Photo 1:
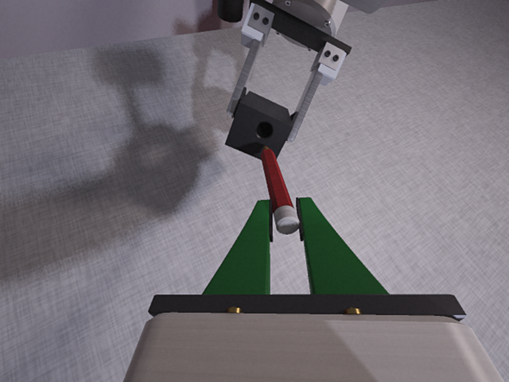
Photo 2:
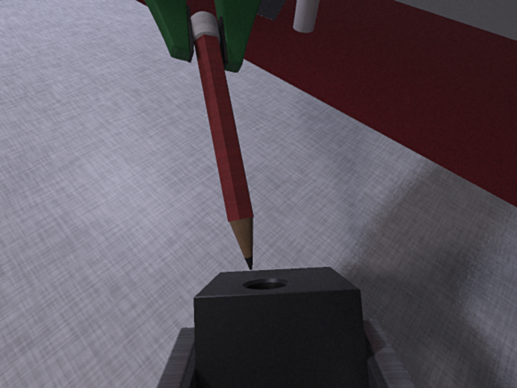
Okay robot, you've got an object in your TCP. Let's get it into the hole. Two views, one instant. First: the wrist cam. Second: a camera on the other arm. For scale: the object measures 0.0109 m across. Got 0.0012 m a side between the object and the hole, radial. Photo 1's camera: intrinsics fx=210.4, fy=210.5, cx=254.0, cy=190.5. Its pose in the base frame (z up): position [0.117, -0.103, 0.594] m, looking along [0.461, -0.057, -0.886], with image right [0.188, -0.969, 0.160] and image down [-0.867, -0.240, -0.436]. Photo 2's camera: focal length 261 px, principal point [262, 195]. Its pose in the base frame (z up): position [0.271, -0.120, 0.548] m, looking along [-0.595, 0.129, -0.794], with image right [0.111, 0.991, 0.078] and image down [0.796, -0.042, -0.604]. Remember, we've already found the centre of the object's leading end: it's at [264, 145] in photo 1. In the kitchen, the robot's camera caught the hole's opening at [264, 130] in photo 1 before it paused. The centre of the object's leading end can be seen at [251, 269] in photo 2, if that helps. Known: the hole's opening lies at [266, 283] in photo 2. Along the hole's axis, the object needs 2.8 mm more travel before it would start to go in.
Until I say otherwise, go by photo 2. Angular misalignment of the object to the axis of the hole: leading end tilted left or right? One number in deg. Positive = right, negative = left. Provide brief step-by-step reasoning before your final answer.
Leading end at [251, 269]
50 mm back along its center line: [225, 140]
If it were straight, that would be at [244, 138]
The difference has a component of 18.6 px left
At about 2.58 px/mm, that's 18.6 / 2.58 = 7.2 mm
Its back end leans asin(7.2 / 50) = 8° that way, so its leading end points right
=> 8

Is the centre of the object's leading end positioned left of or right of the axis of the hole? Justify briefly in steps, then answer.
Leading end at [251, 269], hole at [266, 283]
Gap along the axis ≈ 2.8 mm
Pushed straight in, it lands at [251, 277]
Its miss has a component of 14.2 px left
Scale that way ≈ 2.87 px/mm
Offset = 14.2 / 2.87 = 4.9 mm
=> Left

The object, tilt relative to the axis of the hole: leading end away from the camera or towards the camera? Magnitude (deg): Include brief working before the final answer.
Leading end at [251, 269]
50 mm back along its center line: [225, 140]
If it were straight, that would be at [244, 138]
The difference has a component of 0.9 px towards the camera
At about 0.84 px/mm, that's 0.9 / 0.84 = 1.1 mm
Its back end leans asin(1.1 / 50) = 1° that way, so its leading end points away from the camera
=> 1 degree away

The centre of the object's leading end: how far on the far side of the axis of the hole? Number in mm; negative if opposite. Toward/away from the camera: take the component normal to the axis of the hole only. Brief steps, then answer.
Photo 2: leading end at [251, 269], hole at [266, 283]
Photo 1: leading end at [264, 145], hole at [264, 130]
Let g be the gap along the axis, d the offset away from photo 2's camera, and s the offset to the right in photo 2
s ≈ -4.9 mm
In photo 2 it looks 5.2 mm out along the axis: 0.98 g + 0.22 d + 0.01 s = 5.2
In photo 1 it looks 12.4 mm out along the axis: 0.27 g + 0.94 d - 0.2 s = 12.4
Solving: g = 2.8 mm, d = 11.3 mm
=> 11.3

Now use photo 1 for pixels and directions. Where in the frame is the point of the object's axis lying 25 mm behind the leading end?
[268, 158]

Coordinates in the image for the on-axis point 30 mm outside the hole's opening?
[262, 142]

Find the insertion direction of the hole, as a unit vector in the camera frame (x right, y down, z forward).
[0.08, -0.52, 0.85]

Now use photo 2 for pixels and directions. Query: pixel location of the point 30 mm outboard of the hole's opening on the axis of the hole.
[261, 192]

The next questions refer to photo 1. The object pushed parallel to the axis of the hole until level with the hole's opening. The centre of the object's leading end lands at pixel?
[265, 144]

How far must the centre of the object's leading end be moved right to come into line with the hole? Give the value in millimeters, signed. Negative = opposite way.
-2.2

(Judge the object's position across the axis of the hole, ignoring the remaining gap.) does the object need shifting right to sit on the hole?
no
